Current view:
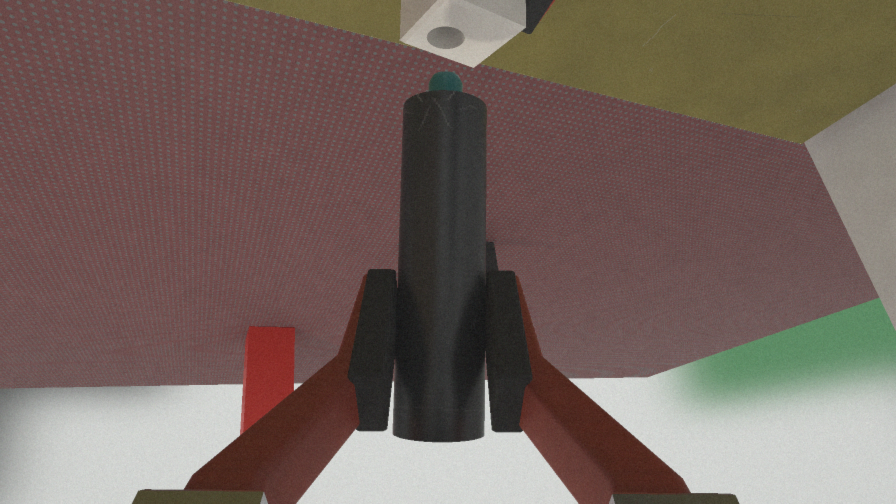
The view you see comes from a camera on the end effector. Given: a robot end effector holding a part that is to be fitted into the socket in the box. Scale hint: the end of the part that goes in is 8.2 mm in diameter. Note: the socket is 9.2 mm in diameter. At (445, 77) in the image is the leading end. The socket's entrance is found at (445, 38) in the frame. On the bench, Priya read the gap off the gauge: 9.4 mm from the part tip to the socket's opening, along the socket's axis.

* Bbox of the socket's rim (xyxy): [426, 26, 464, 48]
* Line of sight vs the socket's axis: 57°
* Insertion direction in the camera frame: [0.01, -0.98, 0.19]
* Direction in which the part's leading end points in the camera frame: [0.02, -0.99, 0.16]
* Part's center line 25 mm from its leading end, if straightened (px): (444, 176)
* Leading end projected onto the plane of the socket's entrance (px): (446, 42)
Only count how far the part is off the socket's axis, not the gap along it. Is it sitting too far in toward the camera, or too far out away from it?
Too far out away from it
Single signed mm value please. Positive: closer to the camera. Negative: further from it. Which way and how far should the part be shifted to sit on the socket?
1.9
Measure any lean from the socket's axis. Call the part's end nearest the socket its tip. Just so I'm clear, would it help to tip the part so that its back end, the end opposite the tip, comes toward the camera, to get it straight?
Yes
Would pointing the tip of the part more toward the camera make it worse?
Yes
